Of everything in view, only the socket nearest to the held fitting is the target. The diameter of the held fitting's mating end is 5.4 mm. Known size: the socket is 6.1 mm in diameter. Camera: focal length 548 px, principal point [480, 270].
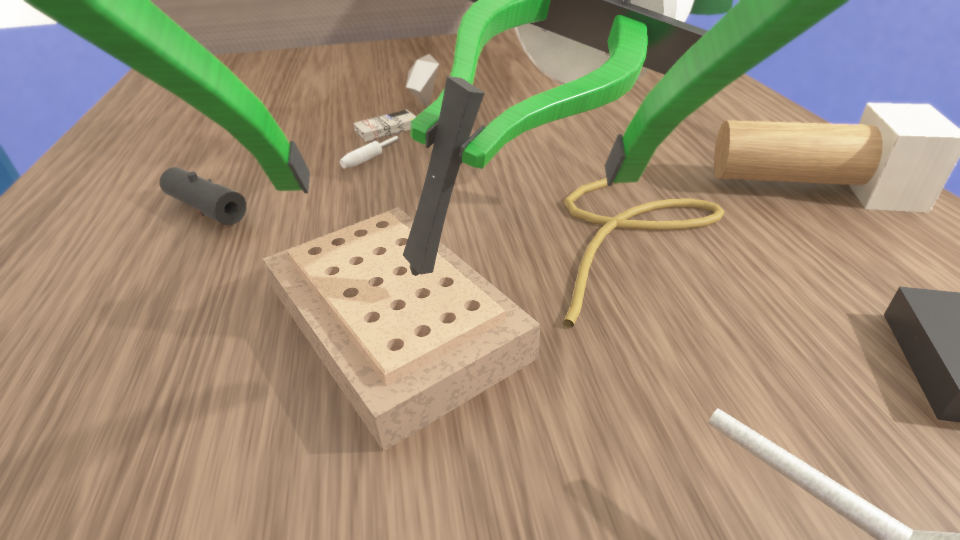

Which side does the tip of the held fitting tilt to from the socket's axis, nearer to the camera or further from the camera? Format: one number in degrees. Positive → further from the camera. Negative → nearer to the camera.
-2.4
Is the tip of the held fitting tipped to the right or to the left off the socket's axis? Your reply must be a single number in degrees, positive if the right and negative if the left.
-19.0
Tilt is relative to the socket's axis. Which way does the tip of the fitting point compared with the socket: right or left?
Left
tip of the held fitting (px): [414, 273]
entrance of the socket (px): [422, 293]
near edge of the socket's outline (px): [423, 298]
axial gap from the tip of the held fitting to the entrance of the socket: 10 mm
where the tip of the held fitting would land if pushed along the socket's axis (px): [417, 292]
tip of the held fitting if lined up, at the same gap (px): [419, 273]
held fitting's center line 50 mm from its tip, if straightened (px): [397, 152]
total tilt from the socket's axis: 19.1°
